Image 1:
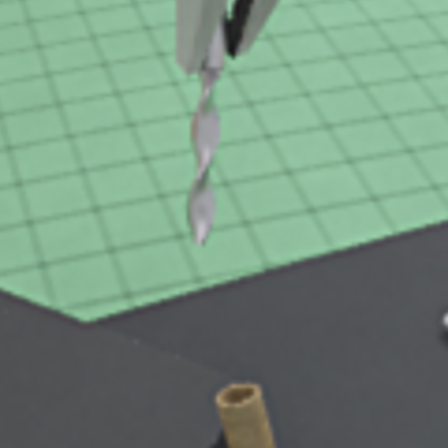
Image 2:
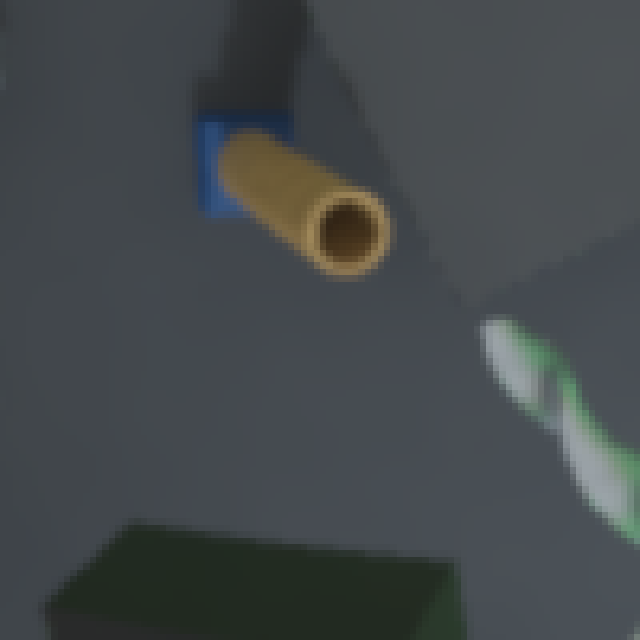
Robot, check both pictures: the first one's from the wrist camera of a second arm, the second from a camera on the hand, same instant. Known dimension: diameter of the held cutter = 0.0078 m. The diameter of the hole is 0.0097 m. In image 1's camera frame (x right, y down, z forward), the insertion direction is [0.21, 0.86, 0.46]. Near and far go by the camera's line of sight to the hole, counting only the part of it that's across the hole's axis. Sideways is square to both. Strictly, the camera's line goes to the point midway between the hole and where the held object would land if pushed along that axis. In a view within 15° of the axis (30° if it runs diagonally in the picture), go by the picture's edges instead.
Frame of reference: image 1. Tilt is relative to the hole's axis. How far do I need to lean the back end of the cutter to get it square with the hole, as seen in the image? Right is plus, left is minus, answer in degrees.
-18°
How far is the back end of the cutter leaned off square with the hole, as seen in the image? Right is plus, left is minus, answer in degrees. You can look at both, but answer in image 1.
18°
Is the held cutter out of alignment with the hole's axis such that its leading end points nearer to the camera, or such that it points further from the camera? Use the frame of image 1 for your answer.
nearer
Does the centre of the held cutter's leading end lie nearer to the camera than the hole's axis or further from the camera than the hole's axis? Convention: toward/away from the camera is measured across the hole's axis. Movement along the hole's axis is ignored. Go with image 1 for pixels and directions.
further
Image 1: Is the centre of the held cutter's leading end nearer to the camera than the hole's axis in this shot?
no
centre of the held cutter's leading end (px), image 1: x=198, y=242
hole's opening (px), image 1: x=237, y=395
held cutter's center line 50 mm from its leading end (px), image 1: x=210, y=47
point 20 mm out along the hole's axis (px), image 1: x=220, y=329
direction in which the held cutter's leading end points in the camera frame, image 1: [-0.07, 0.96, 0.28]
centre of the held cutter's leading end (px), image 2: x=508, y=335
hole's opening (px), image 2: x=348, y=233
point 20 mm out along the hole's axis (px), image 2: x=404, y=270
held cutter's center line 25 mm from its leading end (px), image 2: x=617, y=474
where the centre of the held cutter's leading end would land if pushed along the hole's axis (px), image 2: x=367, y=245
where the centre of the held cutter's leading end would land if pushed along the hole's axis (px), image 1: x=238, y=388
